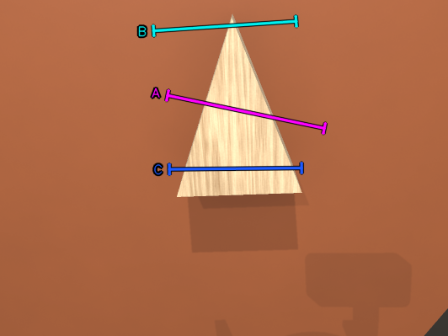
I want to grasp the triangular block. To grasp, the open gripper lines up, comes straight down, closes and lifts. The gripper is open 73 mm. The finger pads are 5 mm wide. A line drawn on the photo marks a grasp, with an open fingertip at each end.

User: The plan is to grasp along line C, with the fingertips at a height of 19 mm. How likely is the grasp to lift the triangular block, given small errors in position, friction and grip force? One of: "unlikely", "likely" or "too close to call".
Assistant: likely
